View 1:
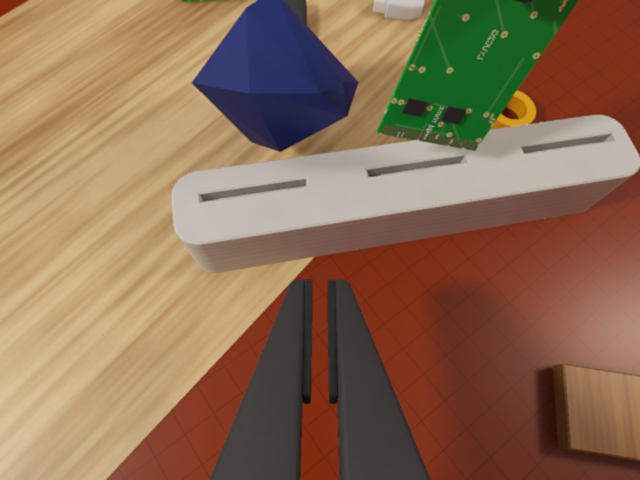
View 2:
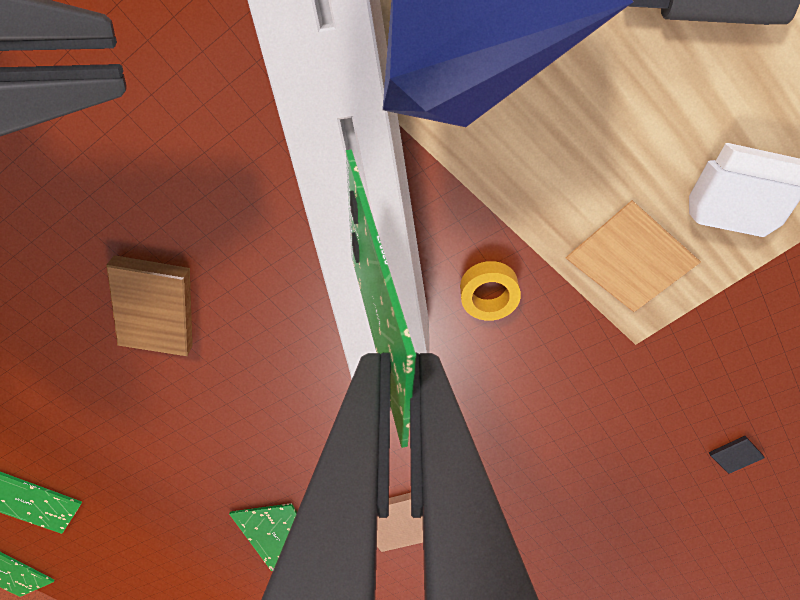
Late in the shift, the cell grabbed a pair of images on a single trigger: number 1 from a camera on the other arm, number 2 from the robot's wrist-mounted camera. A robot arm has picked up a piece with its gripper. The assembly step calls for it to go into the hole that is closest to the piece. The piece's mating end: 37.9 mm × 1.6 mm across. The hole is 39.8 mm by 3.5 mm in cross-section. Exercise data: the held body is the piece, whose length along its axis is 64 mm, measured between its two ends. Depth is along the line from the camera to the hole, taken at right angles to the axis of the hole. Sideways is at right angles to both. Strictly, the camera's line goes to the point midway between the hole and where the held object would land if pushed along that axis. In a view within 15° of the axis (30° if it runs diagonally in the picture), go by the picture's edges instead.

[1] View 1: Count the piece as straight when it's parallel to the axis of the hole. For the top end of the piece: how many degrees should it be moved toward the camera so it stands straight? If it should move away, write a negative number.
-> +20°
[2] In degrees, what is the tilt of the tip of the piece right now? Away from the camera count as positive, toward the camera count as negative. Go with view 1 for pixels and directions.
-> -20°
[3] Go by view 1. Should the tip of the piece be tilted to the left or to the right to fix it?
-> The tip should be tilted to the right.
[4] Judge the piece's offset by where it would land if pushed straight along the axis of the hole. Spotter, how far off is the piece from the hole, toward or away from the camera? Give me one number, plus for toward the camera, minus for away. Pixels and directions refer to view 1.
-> +1.0 mm
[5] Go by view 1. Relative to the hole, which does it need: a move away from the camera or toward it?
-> away
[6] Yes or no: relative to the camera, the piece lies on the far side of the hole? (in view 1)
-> No
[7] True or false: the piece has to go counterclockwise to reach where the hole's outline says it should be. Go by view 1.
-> True.
